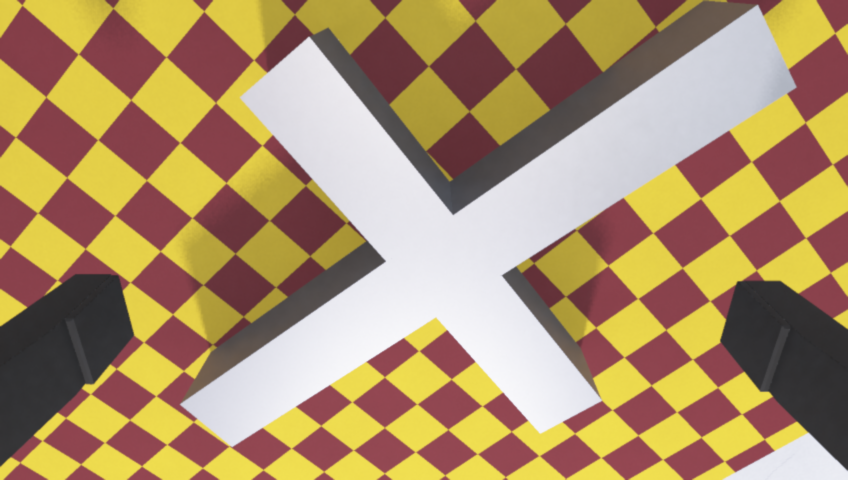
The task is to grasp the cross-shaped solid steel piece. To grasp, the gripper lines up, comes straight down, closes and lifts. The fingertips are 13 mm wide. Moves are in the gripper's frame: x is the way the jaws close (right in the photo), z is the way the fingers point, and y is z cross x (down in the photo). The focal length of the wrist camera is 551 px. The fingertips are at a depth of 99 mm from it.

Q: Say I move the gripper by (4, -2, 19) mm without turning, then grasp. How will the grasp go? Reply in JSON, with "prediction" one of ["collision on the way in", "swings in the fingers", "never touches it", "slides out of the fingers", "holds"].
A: {"prediction": "holds"}
